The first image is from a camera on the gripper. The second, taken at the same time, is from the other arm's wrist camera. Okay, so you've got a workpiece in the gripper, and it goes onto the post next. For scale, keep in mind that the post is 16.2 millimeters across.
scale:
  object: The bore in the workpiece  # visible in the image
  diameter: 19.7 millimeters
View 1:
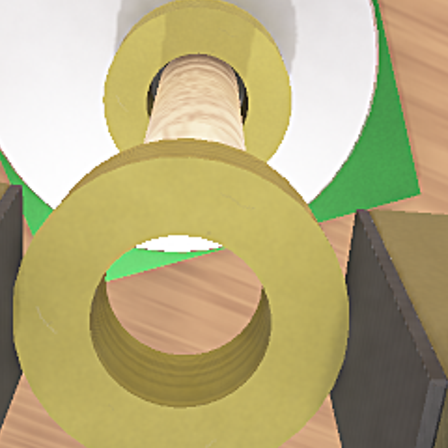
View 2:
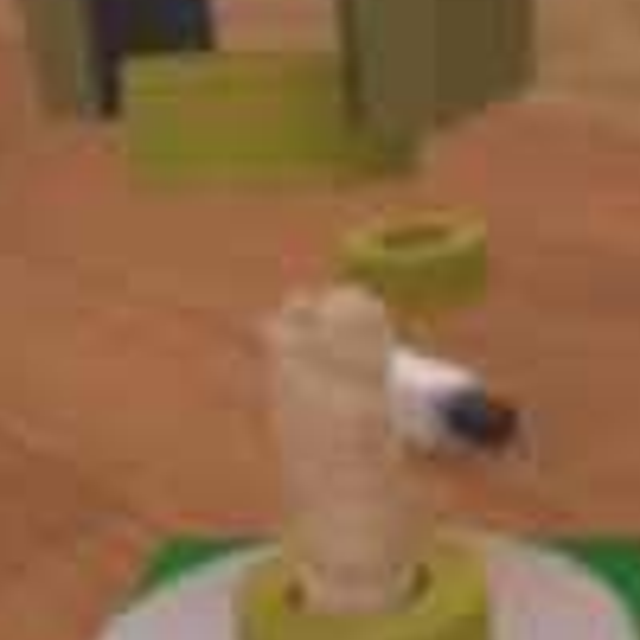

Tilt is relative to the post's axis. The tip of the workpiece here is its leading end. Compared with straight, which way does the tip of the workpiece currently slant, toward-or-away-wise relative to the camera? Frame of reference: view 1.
Away from the camera

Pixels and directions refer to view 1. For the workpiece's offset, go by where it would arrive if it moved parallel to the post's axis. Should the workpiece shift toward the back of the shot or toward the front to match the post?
Toward the front

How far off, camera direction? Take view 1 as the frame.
6.5 mm too far from the camera.
